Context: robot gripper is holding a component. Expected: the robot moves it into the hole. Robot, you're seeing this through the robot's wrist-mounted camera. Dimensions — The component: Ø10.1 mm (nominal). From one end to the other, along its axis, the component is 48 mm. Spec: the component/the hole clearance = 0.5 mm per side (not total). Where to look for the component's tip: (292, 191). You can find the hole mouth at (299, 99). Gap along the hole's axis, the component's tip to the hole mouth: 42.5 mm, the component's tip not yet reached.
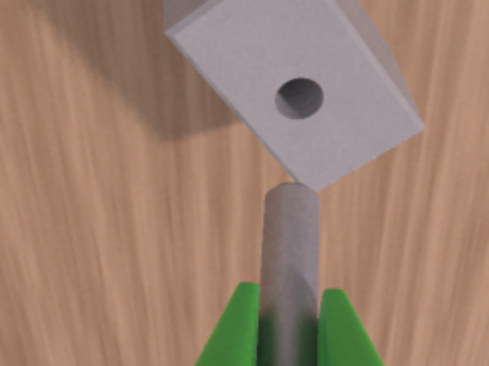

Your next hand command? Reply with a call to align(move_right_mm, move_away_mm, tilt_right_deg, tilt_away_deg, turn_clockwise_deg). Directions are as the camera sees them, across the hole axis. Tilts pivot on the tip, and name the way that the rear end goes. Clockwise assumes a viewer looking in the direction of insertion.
align(5.3, 8.1, 12, -18, 0)
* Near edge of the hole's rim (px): (294, 78)
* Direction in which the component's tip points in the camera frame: [0.10, -0.85, 0.52]
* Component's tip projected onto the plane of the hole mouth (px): (269, 74)
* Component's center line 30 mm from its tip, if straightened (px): (316, 310)
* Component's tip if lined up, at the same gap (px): (328, 218)
